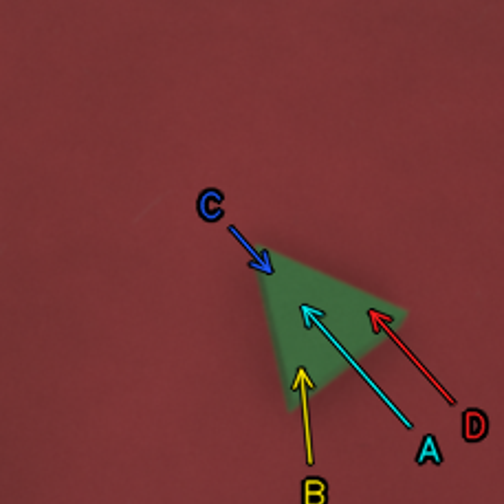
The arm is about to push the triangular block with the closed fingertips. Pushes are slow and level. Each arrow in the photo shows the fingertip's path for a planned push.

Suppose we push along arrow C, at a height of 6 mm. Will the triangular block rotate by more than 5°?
No
